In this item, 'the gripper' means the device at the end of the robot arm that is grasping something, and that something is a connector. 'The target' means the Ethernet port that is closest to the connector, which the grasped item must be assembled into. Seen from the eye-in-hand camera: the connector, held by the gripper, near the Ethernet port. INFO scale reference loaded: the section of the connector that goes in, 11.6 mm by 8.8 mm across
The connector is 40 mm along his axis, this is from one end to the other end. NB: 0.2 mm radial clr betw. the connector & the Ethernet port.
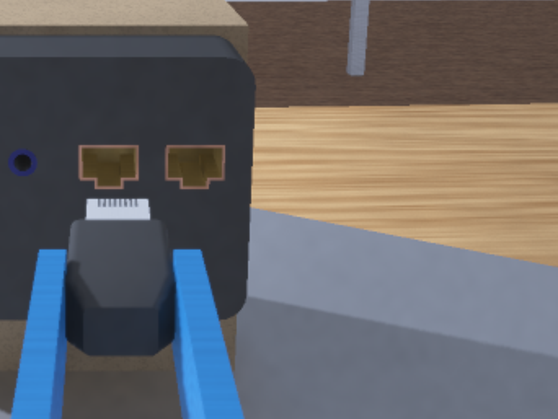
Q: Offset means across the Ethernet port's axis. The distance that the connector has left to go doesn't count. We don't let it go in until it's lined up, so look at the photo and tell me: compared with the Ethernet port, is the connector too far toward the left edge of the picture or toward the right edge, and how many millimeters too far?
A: Toward the right edge, 1.4 mm
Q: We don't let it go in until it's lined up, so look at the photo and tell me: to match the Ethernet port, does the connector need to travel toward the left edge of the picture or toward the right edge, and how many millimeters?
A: Toward the left edge, 1.4 mm
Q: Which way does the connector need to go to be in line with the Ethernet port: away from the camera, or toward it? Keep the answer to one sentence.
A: It needs to go toward the camera.
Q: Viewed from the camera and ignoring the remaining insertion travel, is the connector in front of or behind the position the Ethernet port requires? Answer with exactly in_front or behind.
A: behind
